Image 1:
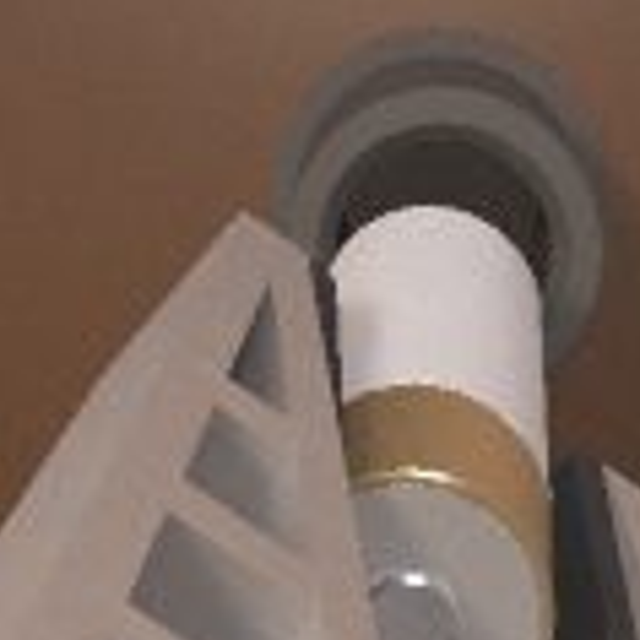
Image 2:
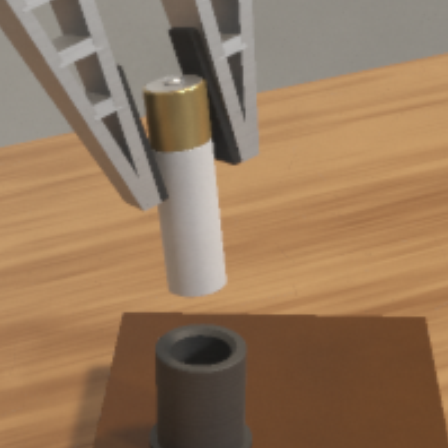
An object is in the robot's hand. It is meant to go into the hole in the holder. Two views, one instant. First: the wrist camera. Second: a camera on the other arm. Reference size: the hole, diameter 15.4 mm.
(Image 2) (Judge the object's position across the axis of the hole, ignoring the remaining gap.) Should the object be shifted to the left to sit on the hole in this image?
No
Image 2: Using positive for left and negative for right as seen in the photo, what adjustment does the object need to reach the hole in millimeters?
-1 mm
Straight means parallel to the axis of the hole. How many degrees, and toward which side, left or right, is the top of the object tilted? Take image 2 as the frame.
6 degrees, left
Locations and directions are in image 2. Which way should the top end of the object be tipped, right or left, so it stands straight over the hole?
It should be tipped right.
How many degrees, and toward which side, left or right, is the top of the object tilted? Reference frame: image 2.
6 degrees, left
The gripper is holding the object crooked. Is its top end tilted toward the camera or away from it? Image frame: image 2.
away
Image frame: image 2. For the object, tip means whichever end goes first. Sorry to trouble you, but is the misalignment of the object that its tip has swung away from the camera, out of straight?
No
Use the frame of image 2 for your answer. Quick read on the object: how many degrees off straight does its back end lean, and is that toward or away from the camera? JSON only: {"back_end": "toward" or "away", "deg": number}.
{"back_end": "away", "deg": 5}
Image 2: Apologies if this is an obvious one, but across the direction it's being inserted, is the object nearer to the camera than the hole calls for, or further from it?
further
